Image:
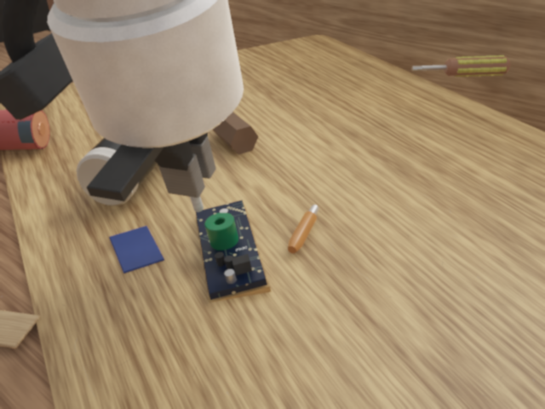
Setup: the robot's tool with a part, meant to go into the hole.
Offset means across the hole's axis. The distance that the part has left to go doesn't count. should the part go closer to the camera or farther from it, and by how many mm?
closer to the camera, 9.4 mm
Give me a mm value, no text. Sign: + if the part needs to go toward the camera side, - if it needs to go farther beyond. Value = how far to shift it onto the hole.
9.4
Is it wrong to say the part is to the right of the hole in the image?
Yes
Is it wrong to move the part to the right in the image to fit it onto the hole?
No
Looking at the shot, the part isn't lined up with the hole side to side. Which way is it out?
Left
